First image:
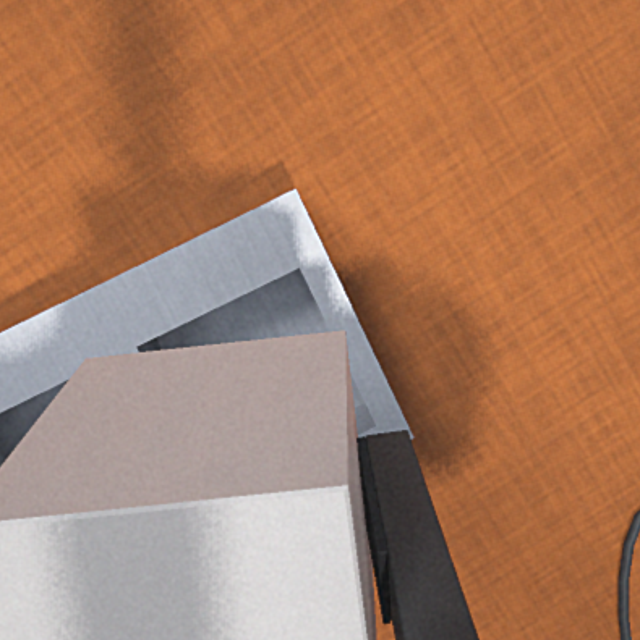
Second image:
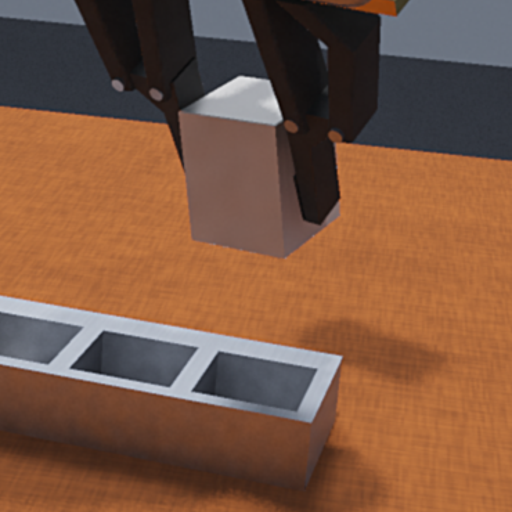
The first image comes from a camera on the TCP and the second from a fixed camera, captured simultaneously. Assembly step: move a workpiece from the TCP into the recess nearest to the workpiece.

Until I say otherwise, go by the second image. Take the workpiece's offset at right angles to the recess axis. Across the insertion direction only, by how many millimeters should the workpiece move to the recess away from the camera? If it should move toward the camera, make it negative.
-2 mm

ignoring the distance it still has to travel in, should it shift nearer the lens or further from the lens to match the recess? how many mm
nearer the lens, 2 mm

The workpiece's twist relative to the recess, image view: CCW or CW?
CW

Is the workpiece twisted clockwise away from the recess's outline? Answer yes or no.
Yes

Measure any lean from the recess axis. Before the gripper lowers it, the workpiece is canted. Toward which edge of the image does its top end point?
Left

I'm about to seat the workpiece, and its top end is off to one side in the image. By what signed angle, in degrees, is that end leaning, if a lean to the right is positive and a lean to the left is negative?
-9°

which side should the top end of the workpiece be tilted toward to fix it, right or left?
right

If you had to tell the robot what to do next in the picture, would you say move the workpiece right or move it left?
I'd say move it right.

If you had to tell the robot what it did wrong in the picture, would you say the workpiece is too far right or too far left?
I'd say it's too far left.

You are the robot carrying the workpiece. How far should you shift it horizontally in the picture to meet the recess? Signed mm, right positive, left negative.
+1 mm

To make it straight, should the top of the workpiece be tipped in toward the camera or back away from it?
It should be tipped 6 degrees back away from the camera.

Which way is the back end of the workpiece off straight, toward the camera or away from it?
Toward the camera, by 6°.

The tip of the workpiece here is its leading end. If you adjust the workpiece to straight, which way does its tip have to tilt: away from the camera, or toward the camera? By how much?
Toward the camera, 6 degrees
